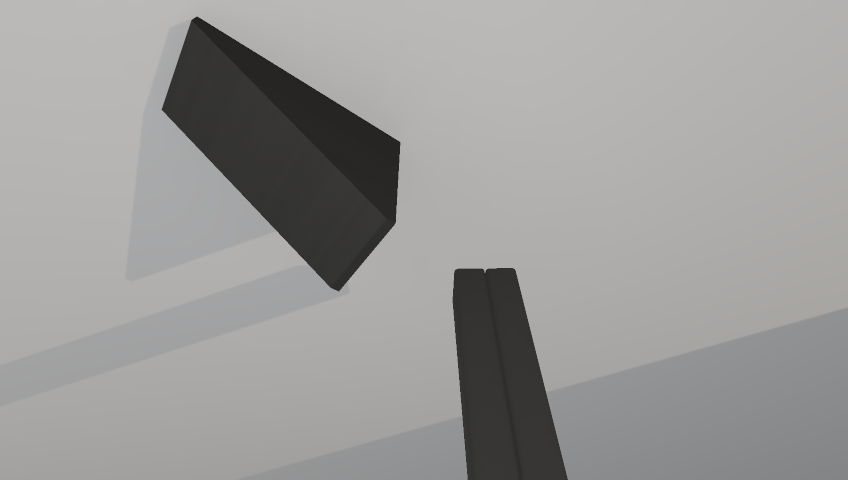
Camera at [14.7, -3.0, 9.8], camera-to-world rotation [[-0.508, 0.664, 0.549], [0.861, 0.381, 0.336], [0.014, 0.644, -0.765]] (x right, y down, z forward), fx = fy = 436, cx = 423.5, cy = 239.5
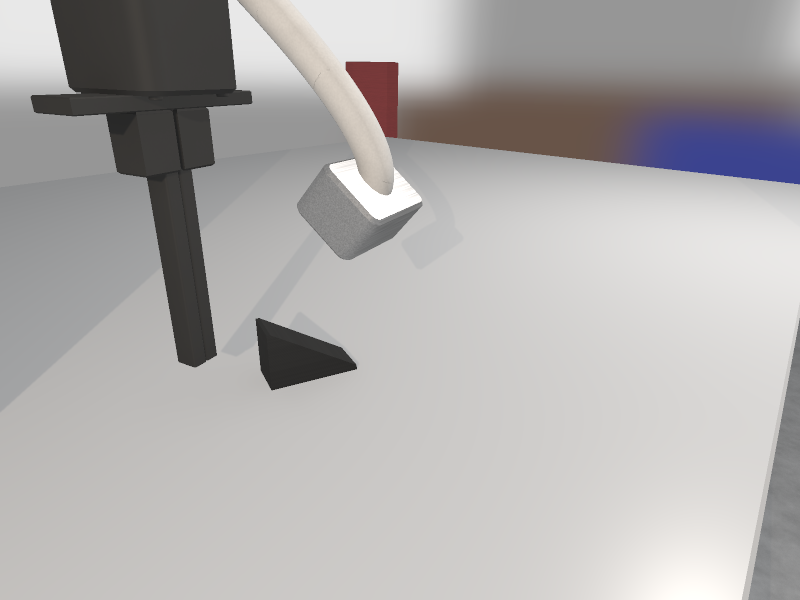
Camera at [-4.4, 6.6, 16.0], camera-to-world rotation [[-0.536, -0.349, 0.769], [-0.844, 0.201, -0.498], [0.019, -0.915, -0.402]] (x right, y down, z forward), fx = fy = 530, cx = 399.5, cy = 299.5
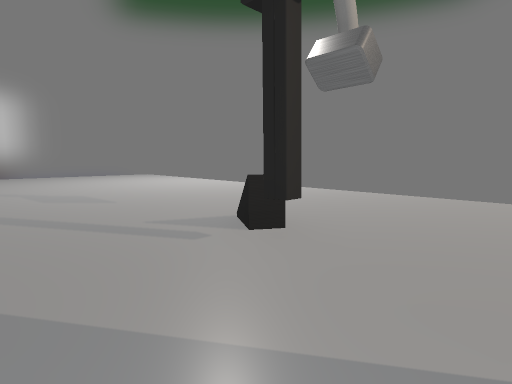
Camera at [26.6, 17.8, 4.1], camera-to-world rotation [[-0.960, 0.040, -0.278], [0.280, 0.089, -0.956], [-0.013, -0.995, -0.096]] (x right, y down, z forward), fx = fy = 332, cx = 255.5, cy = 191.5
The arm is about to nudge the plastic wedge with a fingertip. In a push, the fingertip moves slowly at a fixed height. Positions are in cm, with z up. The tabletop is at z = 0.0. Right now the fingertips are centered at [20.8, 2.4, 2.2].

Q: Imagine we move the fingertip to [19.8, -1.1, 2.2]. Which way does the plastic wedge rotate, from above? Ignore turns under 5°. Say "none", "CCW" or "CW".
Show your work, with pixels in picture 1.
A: The push goes from [483, 286] to [374, 200].
In picture 1, it goes mostly left.
The center of mass is at [305, 162]. Projected to the push's height, it's at [294, 189].
The push's line passes above the center of mass.
Pushing left, above the center of mass, turns it counterclockwise.
Answer: CCW
